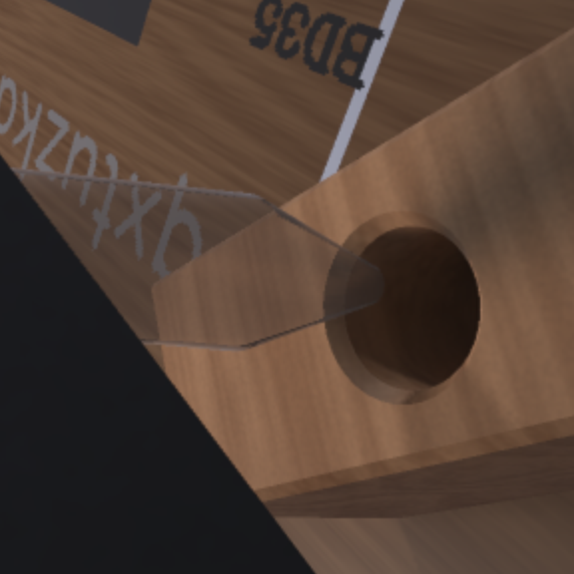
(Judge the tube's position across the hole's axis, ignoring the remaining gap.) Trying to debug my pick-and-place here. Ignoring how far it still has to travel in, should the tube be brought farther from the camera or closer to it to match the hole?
Closer
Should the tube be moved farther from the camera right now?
No
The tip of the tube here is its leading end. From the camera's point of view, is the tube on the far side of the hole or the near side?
The far side
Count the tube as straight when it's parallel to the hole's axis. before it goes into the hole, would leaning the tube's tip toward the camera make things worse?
yes
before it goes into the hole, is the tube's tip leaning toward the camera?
yes
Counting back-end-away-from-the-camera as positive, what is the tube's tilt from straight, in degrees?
5 degrees
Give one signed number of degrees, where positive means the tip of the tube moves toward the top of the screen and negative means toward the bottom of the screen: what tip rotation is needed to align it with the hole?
2
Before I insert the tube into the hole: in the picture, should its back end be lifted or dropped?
Dropped
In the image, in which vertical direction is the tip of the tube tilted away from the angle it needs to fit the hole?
Down
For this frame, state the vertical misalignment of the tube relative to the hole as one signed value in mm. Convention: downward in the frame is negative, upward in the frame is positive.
+2.3 mm
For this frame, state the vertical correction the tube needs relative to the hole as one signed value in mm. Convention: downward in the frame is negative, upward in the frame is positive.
-2.3 mm
